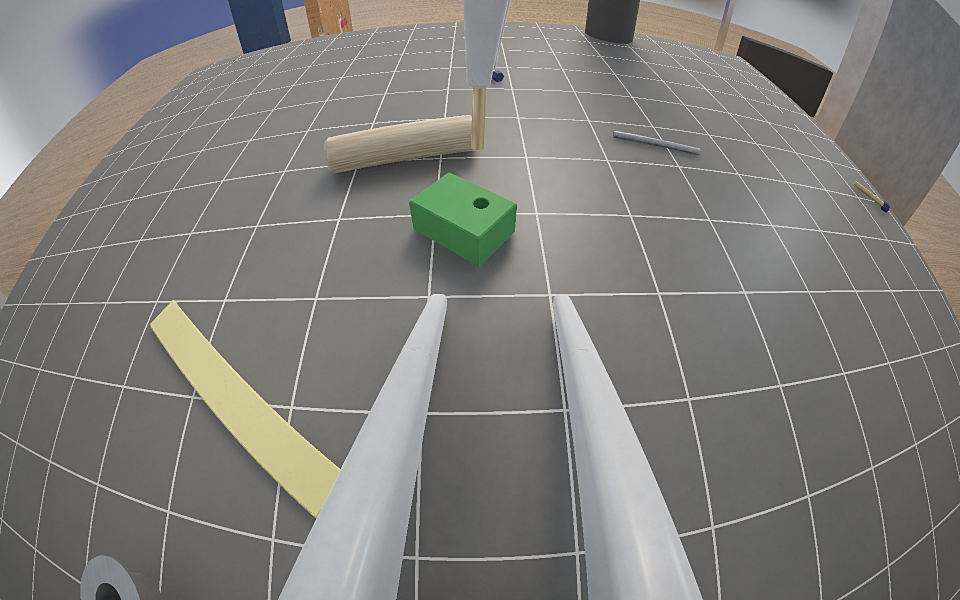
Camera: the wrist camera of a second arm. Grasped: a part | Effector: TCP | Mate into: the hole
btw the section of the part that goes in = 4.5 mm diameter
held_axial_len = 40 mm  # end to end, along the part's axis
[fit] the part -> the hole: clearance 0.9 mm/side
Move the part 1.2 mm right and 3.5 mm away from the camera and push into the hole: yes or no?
No. Tilt the part's top 3° left and 22° toward the camera, pivoting on its lower end. Then make that move, and slide it straight in.
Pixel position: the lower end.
x=477, y=148
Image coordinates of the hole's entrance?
x=480, y=203
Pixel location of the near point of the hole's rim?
x=481, y=208
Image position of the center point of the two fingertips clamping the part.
x=481, y=77
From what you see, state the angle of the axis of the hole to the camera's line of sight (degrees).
50
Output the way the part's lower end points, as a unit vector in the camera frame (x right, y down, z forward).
[-0.03, 0.84, 0.54]
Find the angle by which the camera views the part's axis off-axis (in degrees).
79
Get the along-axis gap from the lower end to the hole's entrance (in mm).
28.3
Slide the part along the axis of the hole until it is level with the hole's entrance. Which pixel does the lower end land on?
x=478, y=208
